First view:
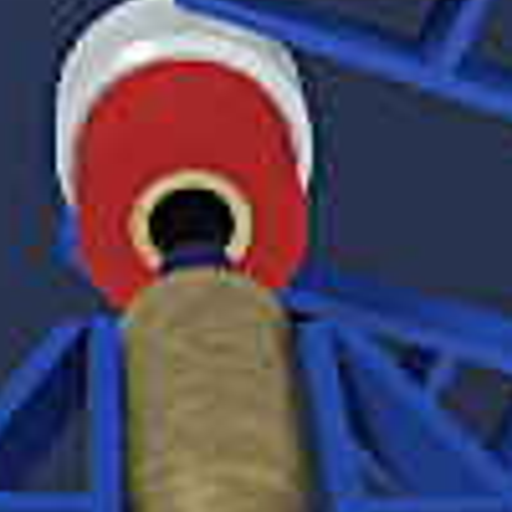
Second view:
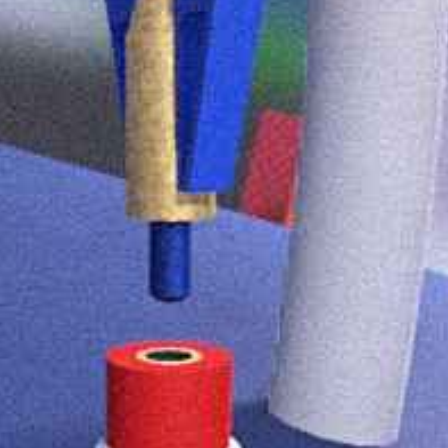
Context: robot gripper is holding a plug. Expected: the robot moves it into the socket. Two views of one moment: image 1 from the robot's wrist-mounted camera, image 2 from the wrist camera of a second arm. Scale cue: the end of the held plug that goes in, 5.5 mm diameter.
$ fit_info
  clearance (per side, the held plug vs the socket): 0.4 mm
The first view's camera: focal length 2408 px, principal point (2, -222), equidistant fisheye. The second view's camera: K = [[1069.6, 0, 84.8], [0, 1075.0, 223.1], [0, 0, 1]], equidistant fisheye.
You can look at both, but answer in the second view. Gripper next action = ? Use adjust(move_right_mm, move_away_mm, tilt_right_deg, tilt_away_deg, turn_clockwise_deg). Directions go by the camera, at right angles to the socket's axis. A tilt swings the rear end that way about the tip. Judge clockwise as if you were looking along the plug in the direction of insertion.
adjust(0.0, 0.0, 0, 0, 0)
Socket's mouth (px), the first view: (191, 226)
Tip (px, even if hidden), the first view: (195, 272)
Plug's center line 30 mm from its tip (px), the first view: (217, 499)
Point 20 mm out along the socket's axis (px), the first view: (203, 357)
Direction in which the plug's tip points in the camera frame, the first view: [0.03, -0.25, 0.97]
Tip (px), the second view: (169, 299)
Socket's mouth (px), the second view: (169, 356)
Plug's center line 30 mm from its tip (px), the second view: (170, 67)
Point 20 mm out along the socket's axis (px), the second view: (170, 204)
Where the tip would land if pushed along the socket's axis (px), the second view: (169, 356)
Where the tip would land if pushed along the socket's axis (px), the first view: (191, 226)
